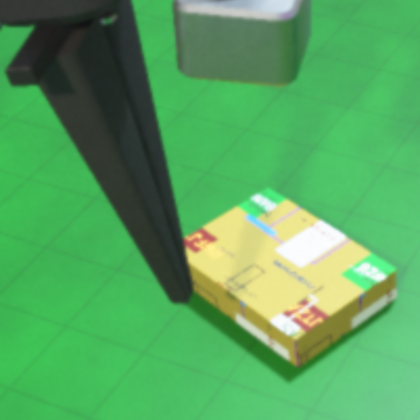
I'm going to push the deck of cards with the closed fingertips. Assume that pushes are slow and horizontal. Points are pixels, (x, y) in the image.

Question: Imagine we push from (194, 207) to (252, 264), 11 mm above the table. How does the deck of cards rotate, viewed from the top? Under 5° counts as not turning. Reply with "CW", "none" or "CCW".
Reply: CCW
